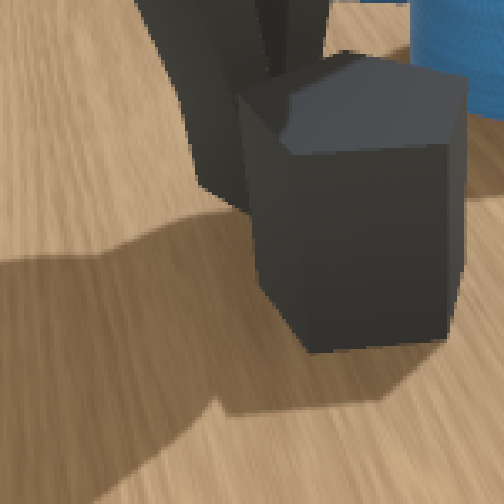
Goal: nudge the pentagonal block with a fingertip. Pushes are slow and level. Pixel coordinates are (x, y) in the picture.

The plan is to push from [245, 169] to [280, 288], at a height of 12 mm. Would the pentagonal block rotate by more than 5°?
Yes
